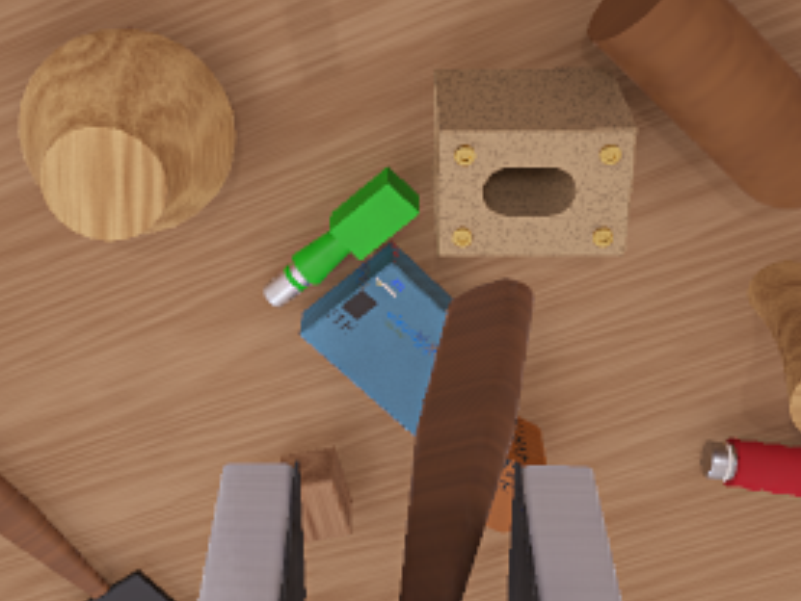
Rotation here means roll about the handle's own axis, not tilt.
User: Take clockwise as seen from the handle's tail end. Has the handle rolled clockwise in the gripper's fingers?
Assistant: No
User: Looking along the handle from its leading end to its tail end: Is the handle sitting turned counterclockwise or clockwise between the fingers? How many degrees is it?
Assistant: 26 degrees clockwise
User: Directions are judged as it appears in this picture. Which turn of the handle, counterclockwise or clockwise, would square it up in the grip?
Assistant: Clockwise
